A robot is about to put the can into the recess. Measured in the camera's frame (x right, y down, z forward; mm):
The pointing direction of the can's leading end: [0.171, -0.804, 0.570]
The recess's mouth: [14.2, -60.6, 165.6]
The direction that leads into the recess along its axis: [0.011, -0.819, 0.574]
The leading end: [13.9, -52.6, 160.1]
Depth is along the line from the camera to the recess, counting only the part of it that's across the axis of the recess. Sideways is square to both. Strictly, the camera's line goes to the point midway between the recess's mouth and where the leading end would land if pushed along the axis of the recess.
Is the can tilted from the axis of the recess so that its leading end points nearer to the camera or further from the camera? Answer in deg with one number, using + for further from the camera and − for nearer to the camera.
1
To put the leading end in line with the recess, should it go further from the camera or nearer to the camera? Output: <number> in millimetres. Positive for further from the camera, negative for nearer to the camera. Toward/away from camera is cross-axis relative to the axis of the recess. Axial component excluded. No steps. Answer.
0.0
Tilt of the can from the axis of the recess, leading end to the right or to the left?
Right
